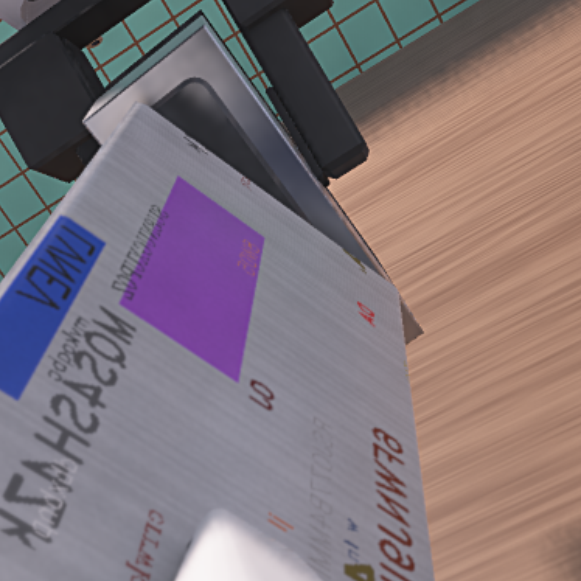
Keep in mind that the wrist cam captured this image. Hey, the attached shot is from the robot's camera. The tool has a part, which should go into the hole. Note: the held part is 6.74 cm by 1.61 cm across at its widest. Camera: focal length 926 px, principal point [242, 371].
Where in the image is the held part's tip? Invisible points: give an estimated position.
[253, 226]
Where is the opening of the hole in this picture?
[263, 234]
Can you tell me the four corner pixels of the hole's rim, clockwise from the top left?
[131, 129], [197, 77], [381, 328], [320, 370]
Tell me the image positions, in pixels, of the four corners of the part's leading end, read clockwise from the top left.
[138, 102], [398, 292], [356, 337], [101, 157]
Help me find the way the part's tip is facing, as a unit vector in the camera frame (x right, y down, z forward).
[0.09, -0.51, 0.86]
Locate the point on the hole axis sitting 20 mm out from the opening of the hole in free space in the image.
[270, 261]
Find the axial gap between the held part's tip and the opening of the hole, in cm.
0.68 cm
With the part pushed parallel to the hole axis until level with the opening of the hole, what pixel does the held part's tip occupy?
[251, 218]
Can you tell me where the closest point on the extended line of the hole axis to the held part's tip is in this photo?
[265, 242]
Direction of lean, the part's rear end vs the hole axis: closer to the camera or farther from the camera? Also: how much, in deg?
Farther, 4.4°
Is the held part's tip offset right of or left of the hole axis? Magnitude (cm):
Left, 0.16 cm
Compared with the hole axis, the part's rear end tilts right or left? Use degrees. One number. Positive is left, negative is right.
+9.5
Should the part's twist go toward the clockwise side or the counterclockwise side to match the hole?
clockwise
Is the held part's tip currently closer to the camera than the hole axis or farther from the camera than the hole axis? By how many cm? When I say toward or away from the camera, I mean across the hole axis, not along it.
Closer, 0.40 cm
